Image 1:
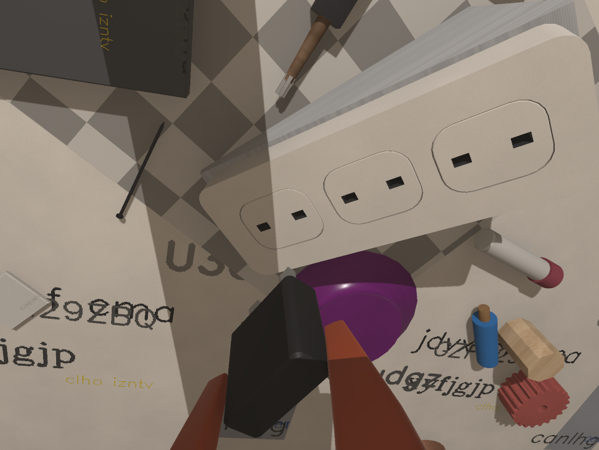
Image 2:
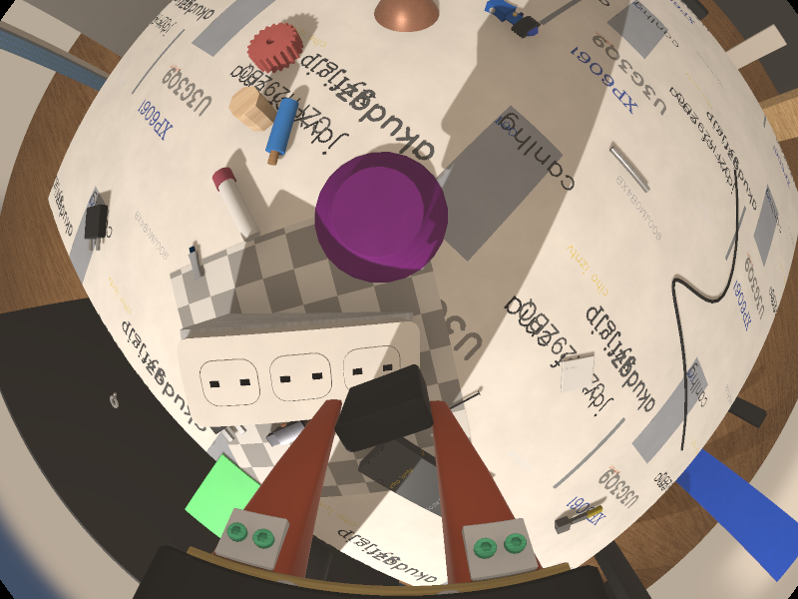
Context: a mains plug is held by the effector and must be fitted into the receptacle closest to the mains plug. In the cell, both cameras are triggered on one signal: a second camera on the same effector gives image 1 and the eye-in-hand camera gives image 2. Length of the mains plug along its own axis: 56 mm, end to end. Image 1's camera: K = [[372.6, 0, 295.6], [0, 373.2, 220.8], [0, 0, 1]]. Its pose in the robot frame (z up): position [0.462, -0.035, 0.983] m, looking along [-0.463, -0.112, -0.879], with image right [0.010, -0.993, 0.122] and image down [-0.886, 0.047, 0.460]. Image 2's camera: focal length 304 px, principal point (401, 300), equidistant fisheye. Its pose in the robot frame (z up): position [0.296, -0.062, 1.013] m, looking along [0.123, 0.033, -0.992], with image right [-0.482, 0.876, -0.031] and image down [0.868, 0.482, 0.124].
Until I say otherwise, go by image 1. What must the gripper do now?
Swing the mains plug's rear end 13 degrees left and 16 degrees to the far side, pivoting on its tip. Turn it 21 degrees clockwise, as seen from its rear end. Move the mains plug 0.0073 m left and 0.0056 m to the near side. Then slide it straight in.
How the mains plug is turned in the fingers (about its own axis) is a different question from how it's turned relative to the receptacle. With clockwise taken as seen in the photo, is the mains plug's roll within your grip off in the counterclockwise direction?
Yes
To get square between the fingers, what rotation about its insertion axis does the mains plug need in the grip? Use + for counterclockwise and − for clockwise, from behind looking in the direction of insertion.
-22°
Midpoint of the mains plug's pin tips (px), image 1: (271, 289)
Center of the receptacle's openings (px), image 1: (280, 221)
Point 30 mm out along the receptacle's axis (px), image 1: (264, 261)
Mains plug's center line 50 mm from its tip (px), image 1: (275, 384)
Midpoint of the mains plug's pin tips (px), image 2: (388, 376)
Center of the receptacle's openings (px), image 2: (372, 369)
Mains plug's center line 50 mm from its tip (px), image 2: (383, 421)
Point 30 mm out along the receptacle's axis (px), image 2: (385, 385)
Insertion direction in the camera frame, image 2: [-0.35, -0.11, 0.93]
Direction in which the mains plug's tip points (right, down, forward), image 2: [0.00, -0.14, 0.99]
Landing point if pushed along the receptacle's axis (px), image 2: (370, 357)
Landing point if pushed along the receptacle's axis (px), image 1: (291, 233)
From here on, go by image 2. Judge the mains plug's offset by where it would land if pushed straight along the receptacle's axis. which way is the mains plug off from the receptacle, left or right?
left
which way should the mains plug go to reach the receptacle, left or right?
right
